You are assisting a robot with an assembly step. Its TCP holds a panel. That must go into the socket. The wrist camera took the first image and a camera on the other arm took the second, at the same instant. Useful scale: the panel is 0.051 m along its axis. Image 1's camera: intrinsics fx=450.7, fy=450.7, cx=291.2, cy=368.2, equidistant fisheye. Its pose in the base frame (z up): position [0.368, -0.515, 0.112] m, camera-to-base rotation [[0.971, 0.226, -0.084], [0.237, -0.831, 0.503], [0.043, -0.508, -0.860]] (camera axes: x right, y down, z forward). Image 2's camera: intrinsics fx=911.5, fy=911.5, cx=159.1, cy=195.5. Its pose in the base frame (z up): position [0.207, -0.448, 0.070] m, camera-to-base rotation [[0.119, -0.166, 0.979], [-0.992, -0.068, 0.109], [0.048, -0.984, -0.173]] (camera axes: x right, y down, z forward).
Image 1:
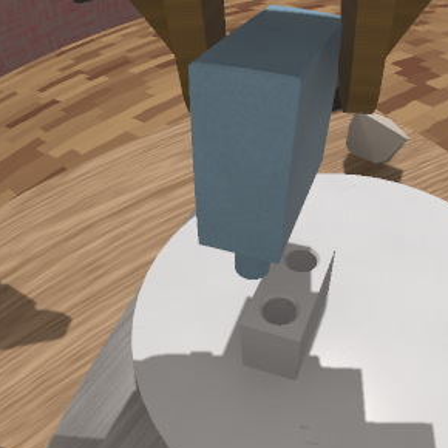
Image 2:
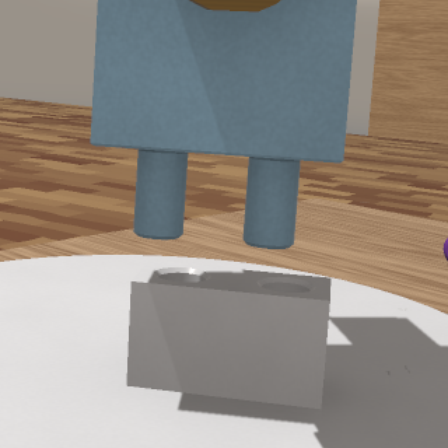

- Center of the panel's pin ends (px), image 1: (263, 242)
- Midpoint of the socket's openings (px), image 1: (291, 282)
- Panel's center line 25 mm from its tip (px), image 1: (271, 154)
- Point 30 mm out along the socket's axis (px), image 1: (297, 181)
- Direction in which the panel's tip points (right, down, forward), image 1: [-0.10, 0.49, 0.87]
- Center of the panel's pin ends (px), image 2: (212, 240)
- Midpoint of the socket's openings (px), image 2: (233, 279)
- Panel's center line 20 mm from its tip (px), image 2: (221, 111)
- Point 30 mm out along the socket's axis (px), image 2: (245, 97)
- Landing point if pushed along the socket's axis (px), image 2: (209, 290)
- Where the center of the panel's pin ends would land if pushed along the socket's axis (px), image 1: (264, 266)

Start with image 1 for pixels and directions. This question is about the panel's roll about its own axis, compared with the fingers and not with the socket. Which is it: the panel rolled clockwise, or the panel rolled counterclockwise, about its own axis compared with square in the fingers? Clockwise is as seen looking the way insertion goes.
Clockwise

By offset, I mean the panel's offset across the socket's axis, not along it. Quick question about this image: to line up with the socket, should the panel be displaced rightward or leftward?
It should be displaced rightward.

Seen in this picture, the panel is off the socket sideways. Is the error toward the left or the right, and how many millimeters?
Toward the left, 6.7 mm

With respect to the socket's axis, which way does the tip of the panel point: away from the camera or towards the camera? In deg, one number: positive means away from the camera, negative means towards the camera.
1

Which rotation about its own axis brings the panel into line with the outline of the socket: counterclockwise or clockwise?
Clockwise

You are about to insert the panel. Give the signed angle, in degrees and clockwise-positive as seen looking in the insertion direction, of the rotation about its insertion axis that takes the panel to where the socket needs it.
+3°

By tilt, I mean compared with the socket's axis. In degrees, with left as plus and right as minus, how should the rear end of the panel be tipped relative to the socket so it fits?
+3°

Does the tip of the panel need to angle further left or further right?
Further right

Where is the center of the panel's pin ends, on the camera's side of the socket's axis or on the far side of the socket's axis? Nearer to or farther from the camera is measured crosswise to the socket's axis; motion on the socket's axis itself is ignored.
Far side

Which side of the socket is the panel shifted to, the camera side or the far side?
The far side, 5.2 mm.
